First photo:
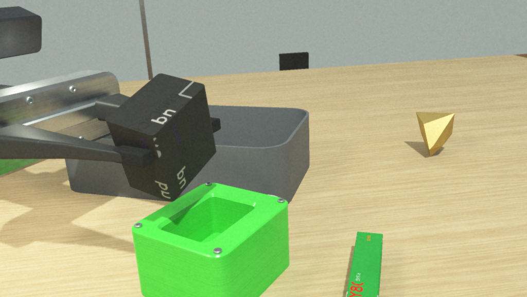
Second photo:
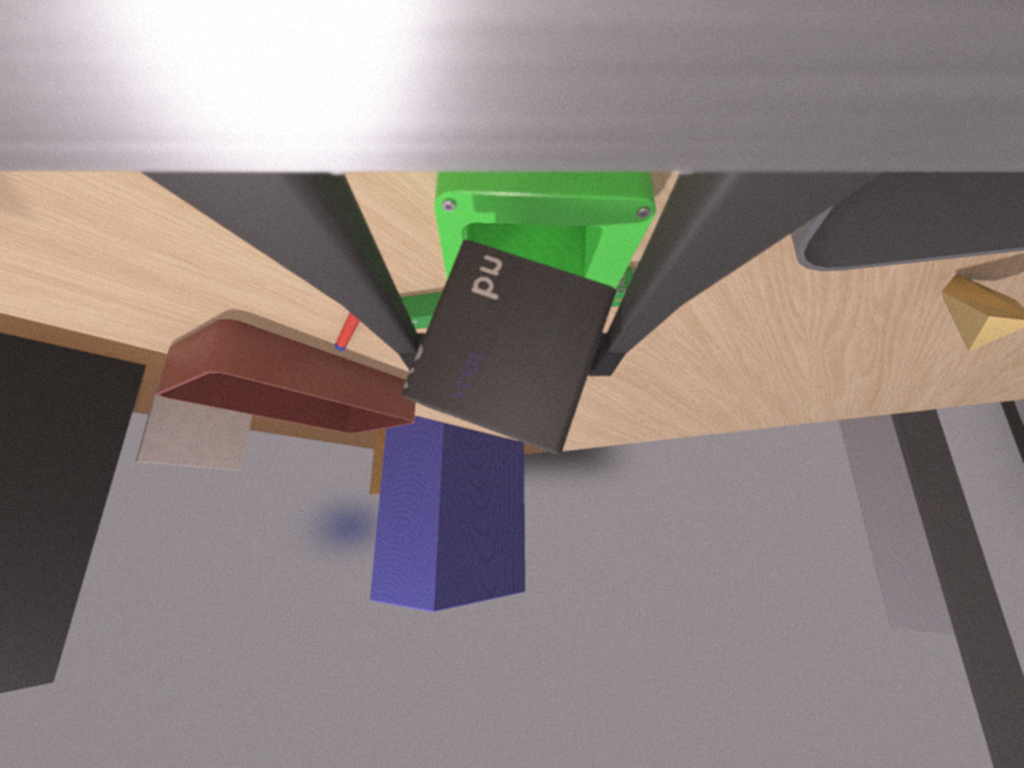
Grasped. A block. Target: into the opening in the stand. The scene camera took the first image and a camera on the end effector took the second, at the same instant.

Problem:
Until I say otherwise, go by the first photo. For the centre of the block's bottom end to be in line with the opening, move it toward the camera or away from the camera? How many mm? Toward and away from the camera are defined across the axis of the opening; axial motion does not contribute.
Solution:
Toward, 15.7 mm

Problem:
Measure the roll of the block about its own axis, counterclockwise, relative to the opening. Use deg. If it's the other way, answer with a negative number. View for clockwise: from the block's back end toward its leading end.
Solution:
3

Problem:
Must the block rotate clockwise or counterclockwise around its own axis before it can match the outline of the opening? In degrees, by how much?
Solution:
Clockwise, 3 degrees

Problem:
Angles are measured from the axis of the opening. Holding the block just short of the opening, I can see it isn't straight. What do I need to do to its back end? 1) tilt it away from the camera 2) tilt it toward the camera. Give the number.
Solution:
1

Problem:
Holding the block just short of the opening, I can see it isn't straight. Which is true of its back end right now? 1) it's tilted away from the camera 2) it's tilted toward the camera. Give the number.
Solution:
2

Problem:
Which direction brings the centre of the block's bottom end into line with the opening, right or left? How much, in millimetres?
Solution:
Right, 18.4 mm

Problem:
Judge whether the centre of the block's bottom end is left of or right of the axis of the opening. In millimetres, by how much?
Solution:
Left, 18.4 mm

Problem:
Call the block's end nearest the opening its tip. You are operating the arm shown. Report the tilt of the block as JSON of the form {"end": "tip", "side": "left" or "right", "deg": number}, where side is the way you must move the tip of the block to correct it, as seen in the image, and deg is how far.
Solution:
{"end": "tip", "side": "left", "deg": 6}

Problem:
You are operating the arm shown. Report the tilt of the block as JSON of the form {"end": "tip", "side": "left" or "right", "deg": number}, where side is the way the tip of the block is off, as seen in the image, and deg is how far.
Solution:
{"end": "tip", "side": "right", "deg": 6}
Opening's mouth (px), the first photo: (209, 215)
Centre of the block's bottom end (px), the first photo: (174, 167)
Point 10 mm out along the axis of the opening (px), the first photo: (208, 200)
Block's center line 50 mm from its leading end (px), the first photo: (156, 102)
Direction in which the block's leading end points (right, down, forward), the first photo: [0.07, 0.75, 0.66]
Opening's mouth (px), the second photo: (531, 257)
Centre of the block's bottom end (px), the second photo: (537, 284)
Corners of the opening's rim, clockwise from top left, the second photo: (466, 225), (605, 230), (584, 283), (470, 279)
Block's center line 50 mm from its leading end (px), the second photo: (485, 424)
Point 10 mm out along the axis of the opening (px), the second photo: (532, 278)
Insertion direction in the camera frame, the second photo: [0.00, -0.95, 0.31]
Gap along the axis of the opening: 27.5 mm
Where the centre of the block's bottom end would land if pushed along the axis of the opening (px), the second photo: (535, 217)
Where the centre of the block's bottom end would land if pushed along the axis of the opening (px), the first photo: (178, 207)

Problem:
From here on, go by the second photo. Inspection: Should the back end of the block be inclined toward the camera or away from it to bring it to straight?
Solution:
The back end should be inclined 8° toward the camera.

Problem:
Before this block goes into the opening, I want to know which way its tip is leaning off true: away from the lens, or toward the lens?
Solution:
Toward the lens
